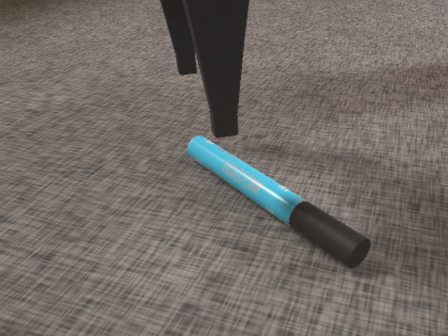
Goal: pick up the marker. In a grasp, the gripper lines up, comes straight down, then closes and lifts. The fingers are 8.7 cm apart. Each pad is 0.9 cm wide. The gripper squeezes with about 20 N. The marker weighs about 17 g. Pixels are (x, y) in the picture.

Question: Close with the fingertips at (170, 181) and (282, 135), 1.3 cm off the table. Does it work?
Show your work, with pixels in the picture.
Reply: Way in: clear.
The fingers overlap it by 0.3 cm from their tips.
They meet a corner or a slope.
That's too steep for friction to hold.
Answer: No.
